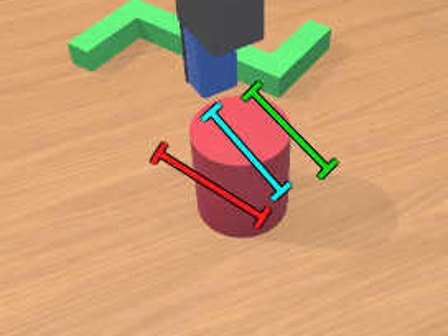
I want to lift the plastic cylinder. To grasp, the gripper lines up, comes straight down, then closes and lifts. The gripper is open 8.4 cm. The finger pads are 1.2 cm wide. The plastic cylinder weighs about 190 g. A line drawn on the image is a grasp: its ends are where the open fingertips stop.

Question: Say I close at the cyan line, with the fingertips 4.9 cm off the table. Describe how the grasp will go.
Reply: It's held firmly, and lifts cleanly.
